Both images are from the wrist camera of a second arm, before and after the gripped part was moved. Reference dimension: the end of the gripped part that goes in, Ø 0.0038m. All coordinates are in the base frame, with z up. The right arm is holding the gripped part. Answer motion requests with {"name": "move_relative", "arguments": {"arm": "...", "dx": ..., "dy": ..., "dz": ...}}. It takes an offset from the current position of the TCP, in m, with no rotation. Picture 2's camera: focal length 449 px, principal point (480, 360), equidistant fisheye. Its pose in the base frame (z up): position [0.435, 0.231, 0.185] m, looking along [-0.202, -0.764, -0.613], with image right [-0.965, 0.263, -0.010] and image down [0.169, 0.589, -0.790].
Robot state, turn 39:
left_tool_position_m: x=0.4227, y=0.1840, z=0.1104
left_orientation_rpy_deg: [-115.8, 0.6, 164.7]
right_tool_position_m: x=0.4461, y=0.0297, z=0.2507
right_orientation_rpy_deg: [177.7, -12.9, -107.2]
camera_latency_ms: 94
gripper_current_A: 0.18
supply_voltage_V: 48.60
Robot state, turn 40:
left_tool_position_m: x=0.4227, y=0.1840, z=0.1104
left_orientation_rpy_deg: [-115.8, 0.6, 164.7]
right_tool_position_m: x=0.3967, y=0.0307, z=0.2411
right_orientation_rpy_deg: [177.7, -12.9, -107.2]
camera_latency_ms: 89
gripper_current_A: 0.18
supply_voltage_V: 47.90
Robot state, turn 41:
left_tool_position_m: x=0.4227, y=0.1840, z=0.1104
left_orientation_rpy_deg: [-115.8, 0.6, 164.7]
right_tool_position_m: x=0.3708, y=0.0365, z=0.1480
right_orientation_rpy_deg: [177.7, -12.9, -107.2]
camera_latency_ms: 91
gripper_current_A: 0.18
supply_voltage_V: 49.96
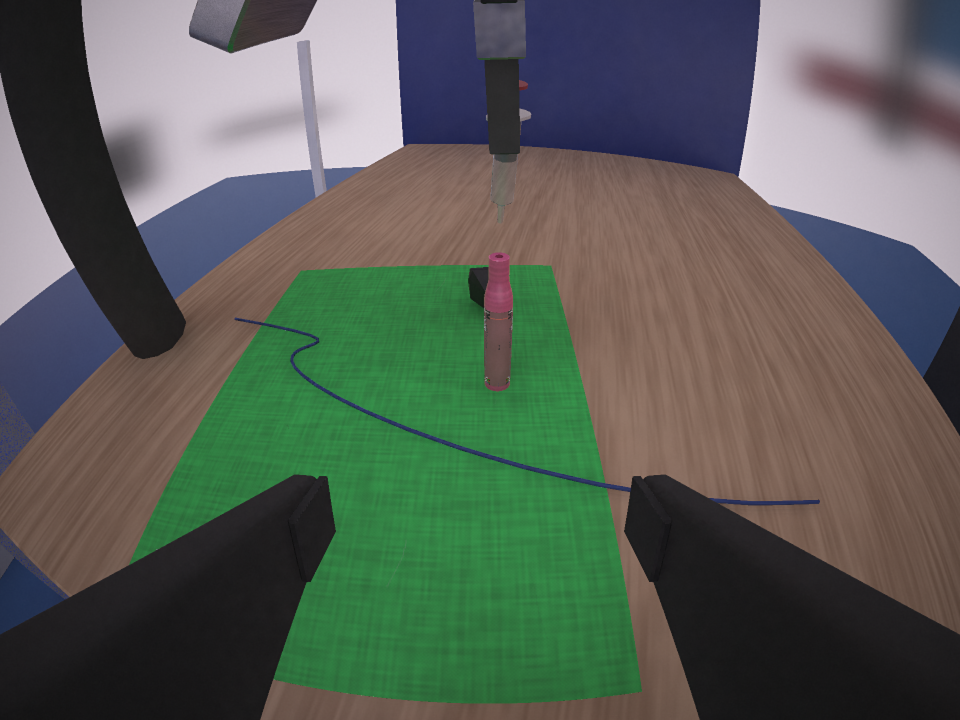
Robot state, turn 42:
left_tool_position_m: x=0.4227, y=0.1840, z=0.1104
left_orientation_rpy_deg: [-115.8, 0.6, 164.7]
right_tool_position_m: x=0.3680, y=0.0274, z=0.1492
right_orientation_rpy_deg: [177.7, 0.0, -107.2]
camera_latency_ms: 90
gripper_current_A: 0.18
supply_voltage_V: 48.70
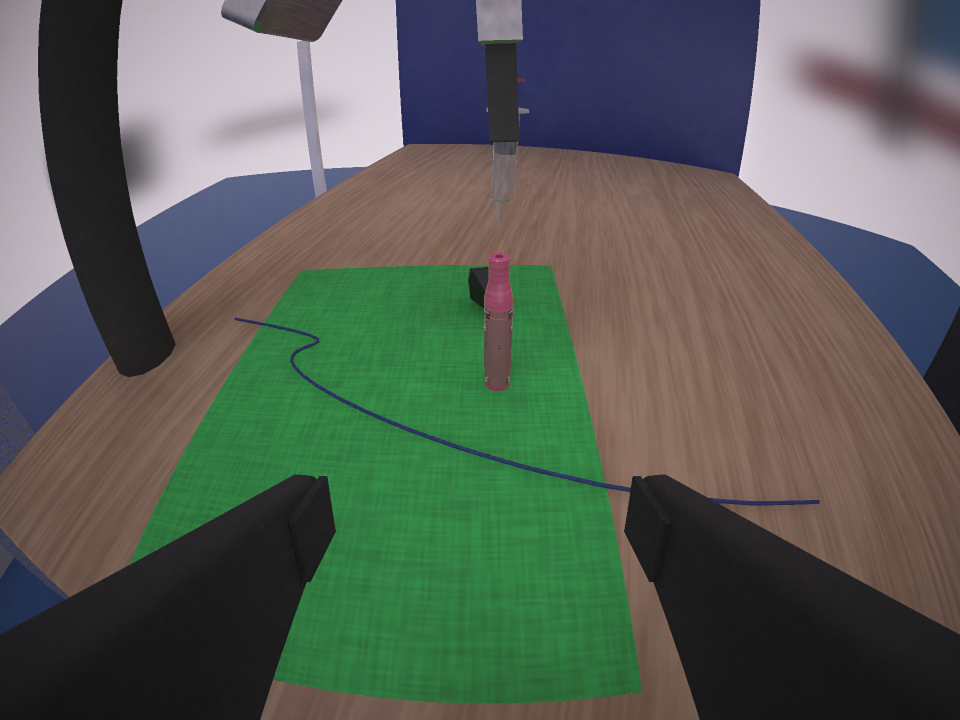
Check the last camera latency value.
90 ms
